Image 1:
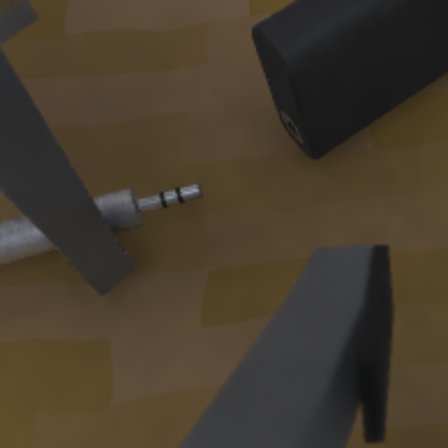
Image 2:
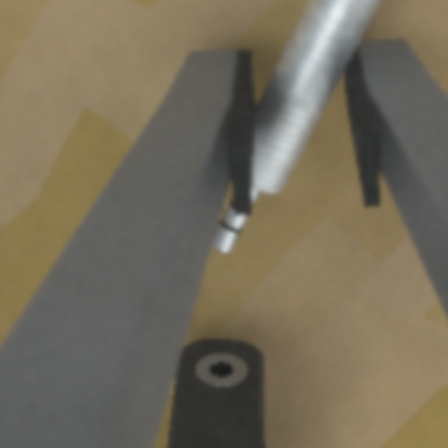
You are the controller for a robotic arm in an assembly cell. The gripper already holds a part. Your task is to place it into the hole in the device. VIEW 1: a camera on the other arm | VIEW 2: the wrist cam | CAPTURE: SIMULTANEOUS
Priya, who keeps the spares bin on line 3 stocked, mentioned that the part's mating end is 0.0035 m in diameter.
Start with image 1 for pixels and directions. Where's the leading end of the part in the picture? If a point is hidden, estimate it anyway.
[201, 189]

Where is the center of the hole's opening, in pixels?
[292, 127]

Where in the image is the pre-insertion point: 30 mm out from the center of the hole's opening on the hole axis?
[177, 203]

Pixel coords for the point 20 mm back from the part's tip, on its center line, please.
[109, 214]

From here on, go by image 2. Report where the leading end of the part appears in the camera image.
[220, 247]

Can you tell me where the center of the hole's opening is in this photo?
[221, 369]

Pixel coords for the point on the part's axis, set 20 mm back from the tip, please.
[273, 140]

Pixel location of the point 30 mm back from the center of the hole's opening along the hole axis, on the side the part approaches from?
[222, 216]

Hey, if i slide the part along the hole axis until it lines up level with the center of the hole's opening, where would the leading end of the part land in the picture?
[219, 367]

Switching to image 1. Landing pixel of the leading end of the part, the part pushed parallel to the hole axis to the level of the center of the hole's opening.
[293, 129]

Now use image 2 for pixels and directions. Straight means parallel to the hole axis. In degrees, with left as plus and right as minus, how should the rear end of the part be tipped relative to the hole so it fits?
+21.7°

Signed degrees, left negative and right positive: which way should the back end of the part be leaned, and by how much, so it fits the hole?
-21.7°

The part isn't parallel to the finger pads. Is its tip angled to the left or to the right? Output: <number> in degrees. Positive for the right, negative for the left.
-28.3

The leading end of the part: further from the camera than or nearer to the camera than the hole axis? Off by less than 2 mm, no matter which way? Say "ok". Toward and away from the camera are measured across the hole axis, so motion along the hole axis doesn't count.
ok

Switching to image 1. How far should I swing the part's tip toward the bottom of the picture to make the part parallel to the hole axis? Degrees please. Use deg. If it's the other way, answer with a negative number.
-18.9

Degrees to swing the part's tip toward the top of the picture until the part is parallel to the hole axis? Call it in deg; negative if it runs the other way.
18.9
